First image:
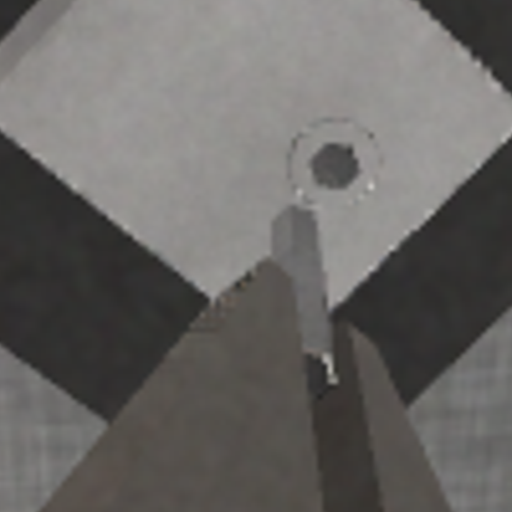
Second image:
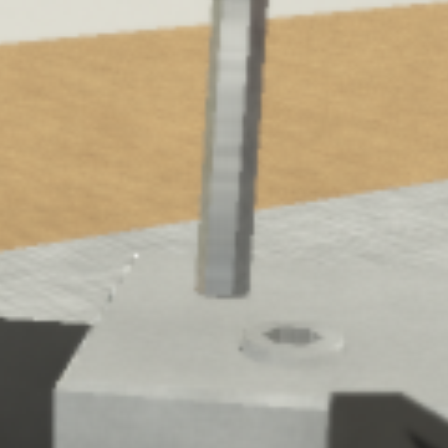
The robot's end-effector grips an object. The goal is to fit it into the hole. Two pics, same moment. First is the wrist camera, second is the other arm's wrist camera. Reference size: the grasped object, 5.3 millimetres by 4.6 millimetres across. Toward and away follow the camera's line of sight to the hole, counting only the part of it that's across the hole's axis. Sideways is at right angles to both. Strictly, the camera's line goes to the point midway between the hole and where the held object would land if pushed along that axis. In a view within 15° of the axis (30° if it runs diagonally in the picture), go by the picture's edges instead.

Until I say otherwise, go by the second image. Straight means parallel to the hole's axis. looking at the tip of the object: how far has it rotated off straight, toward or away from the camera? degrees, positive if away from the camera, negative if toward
-12°
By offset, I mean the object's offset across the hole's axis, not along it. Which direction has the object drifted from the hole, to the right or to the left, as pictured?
It has drifted to the left.
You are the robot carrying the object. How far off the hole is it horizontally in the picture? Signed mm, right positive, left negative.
-7.0 mm
